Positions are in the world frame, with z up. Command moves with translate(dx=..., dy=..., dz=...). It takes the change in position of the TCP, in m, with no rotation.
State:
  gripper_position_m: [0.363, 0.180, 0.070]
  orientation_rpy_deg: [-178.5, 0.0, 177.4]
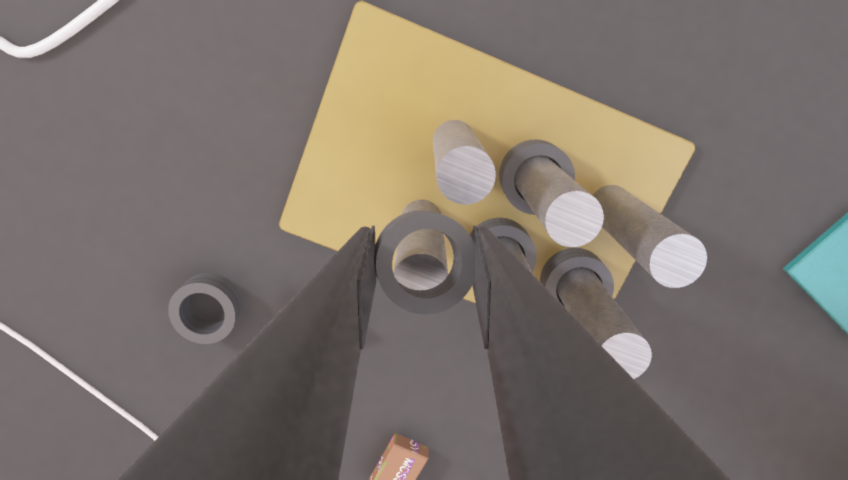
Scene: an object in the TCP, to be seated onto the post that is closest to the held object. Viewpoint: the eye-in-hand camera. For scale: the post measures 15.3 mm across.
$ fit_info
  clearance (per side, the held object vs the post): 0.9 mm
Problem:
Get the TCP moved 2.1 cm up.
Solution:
translate(dx=0.000, dy=0.000, dz=0.021)
